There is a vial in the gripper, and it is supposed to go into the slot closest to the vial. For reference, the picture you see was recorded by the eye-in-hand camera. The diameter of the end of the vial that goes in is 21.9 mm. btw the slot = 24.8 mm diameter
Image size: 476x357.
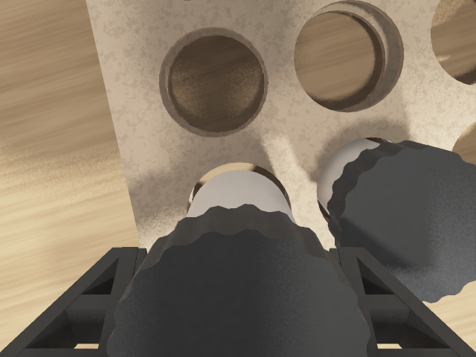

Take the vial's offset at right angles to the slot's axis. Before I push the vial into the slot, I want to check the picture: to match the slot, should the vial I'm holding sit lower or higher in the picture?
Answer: lower

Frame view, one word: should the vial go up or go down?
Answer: down

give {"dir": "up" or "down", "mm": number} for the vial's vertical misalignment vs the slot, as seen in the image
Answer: {"dir": "up", "mm": 1.1}
